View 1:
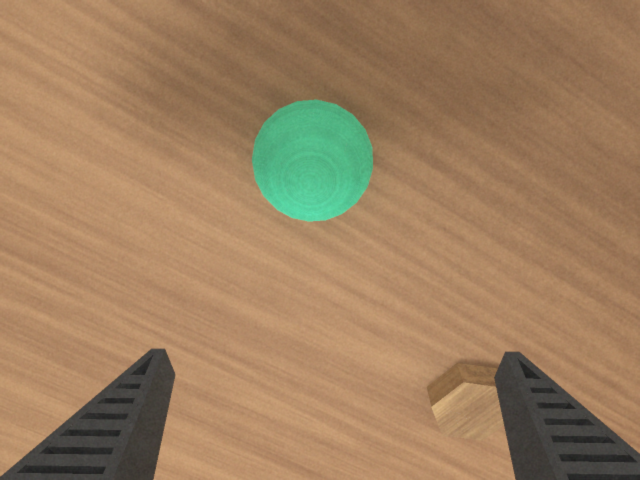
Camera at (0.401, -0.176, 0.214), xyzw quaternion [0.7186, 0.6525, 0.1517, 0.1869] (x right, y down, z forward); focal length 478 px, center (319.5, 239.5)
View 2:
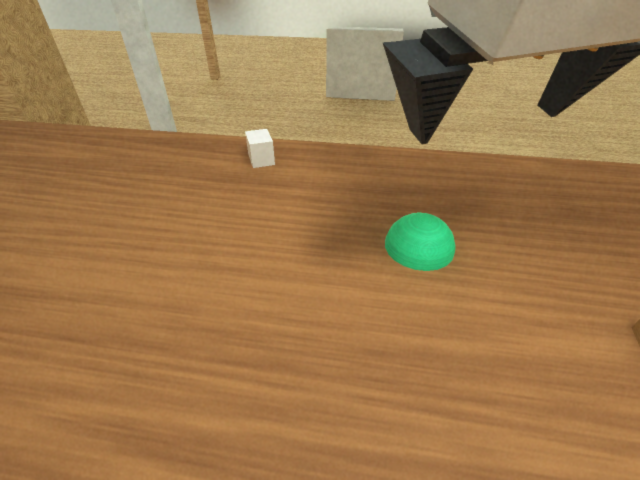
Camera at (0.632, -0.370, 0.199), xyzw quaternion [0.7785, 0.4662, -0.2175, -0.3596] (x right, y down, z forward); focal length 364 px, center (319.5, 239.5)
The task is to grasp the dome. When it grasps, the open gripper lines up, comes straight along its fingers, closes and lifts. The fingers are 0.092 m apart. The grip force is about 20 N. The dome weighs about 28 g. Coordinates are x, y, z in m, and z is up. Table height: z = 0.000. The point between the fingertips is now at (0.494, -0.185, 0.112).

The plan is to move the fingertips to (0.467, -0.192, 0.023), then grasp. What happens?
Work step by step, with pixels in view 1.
Open fingertips: (201, 167) and (421, 166)
Their height above the table: 0.023 m
Way in: clear.
The fingers overlap it by 0.007 m from their tips.
They meet a corner or a slope.
That's too steep for friction to hold.
Answer: It slips out of the fingers as they lift.

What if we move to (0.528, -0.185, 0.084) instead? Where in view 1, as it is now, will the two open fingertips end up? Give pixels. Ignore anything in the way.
(217, 380) and (468, 382)

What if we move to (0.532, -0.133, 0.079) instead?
(358, 371) and (608, 373)

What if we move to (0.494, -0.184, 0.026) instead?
(230, 226) and (440, 227)

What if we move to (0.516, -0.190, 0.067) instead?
(206, 325) and (445, 326)
